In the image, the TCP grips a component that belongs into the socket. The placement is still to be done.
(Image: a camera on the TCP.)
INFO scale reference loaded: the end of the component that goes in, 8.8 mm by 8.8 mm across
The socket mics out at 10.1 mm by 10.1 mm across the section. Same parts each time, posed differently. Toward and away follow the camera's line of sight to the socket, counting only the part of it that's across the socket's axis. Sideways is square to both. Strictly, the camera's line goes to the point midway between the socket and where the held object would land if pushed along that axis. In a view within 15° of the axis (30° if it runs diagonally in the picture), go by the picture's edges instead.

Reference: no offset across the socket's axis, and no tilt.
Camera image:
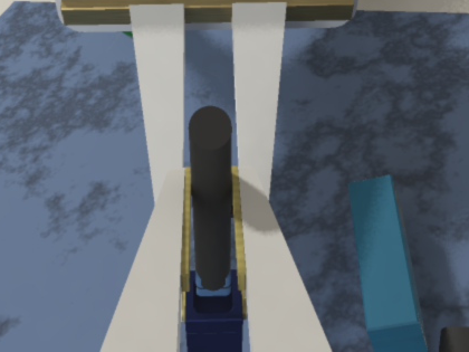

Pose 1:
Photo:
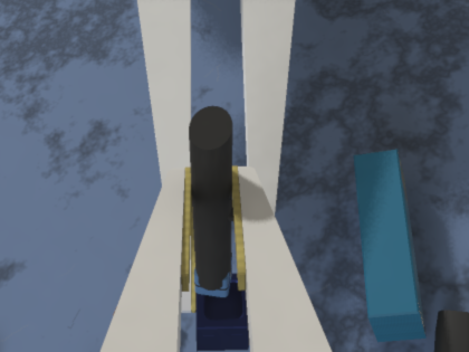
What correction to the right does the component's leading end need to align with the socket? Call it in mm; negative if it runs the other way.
3
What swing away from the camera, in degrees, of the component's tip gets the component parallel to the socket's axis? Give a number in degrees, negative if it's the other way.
12
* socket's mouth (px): (223, 299)
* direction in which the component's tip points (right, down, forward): [0.00, 0.71, 0.71]

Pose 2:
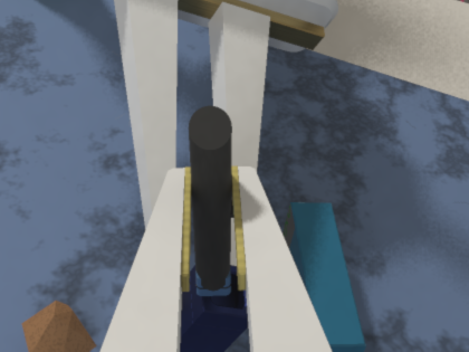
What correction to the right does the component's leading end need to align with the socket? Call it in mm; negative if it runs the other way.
4
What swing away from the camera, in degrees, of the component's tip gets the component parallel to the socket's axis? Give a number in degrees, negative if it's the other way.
-17
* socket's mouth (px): (227, 288)
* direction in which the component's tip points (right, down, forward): [0.00, 0.71, 0.71]

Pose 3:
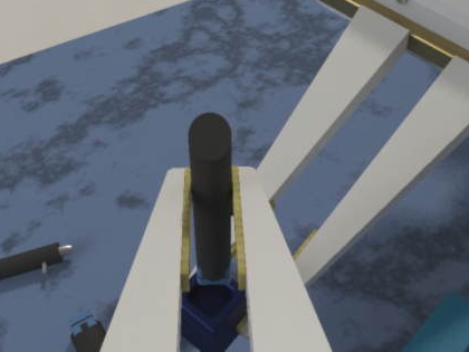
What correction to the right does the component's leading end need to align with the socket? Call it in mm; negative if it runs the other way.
-1
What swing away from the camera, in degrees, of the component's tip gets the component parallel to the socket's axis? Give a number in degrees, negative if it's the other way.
0
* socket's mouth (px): (210, 294)
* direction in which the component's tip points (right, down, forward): [0.00, 0.64, 0.77]

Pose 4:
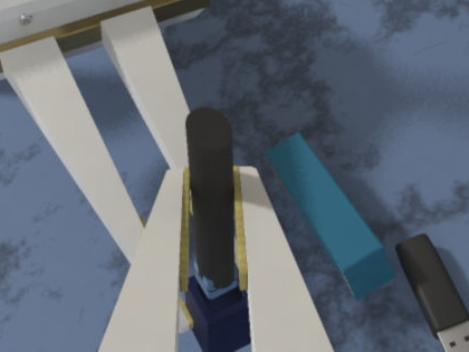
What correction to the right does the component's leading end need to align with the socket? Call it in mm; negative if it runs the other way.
1
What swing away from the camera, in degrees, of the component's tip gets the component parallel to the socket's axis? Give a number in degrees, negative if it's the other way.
0
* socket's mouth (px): (220, 289)
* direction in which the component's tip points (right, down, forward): [0.01, 0.70, 0.71]

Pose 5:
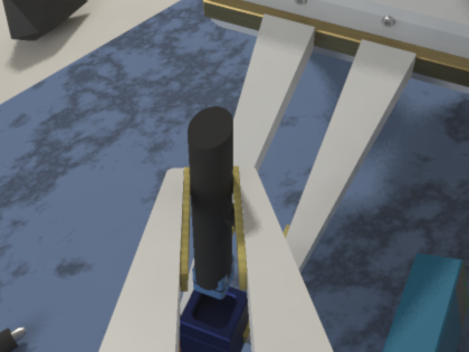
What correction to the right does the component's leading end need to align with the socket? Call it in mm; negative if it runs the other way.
0
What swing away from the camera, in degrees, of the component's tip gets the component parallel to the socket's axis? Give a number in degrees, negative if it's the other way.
0
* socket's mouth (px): (214, 306)
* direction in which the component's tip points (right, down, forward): [0.00, 0.71, 0.70]

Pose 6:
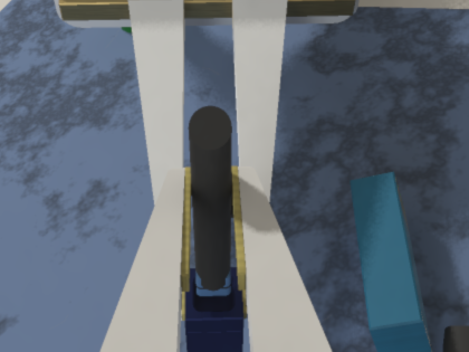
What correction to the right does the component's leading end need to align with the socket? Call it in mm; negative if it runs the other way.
0
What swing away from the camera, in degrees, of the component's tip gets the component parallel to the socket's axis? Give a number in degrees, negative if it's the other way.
0
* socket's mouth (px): (213, 292)
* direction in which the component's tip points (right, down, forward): [0.00, 0.71, 0.71]

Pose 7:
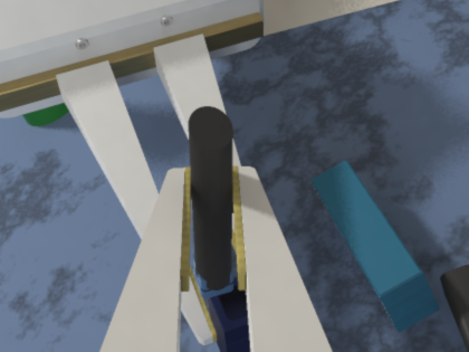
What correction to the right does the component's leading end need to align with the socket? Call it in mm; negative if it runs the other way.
7
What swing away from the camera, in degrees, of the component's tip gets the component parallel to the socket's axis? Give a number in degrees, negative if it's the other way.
-6
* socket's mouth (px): (240, 299)
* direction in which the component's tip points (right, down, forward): [0.00, 0.71, 0.71]
